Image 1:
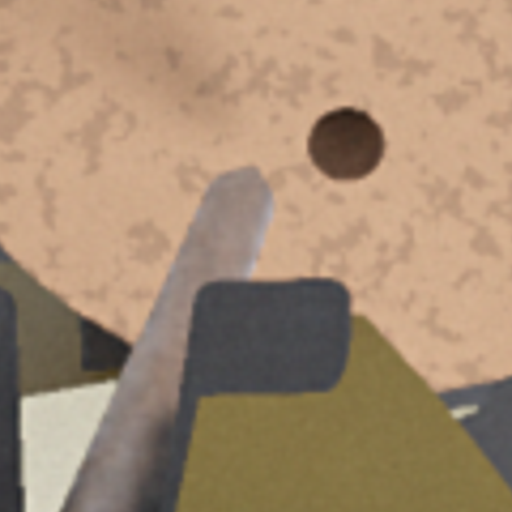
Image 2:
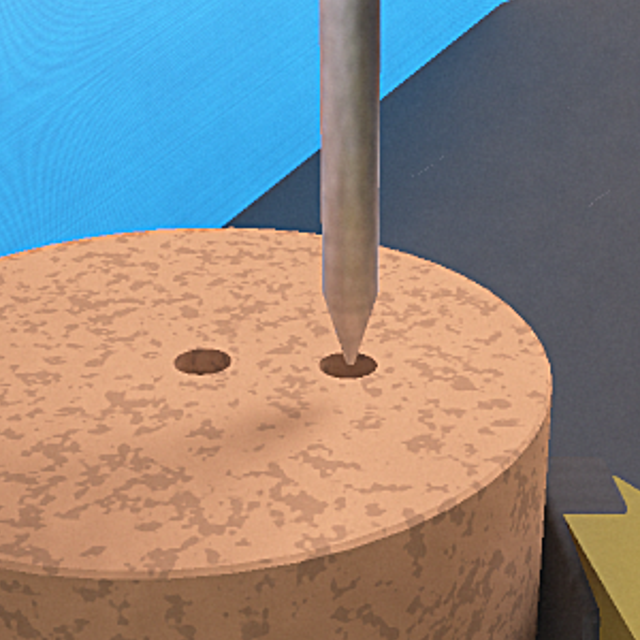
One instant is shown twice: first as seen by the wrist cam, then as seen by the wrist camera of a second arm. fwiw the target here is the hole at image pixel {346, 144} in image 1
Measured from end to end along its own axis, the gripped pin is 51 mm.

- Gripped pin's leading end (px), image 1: (253, 168)
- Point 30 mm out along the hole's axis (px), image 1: (342, 361)
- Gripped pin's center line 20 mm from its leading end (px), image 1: (196, 308)
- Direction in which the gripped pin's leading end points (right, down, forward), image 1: [0.05, -0.16, 0.99]
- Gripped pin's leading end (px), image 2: (350, 363)
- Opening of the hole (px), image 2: (348, 365)
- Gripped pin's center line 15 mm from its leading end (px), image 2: (350, 165)
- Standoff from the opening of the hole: 2.7 mm
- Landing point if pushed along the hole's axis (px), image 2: (350, 397)
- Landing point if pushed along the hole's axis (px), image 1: (255, 152)
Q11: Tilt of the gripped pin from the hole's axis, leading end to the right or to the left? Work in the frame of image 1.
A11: Right
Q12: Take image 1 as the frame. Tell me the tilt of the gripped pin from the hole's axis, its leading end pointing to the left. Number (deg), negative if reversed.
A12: -5.2
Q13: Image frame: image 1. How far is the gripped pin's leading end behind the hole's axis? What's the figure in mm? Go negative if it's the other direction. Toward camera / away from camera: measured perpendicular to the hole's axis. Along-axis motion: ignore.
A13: 0.8
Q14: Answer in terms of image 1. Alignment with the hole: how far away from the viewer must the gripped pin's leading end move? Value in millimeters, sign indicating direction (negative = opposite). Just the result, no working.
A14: -0.8
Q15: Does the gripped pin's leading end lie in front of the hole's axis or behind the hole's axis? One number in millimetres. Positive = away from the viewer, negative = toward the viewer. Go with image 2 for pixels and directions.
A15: -5.1
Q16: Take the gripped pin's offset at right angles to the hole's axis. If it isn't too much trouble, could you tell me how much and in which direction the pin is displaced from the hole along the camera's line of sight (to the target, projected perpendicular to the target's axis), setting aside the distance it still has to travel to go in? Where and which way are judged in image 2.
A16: 5.1 mm toward the camera
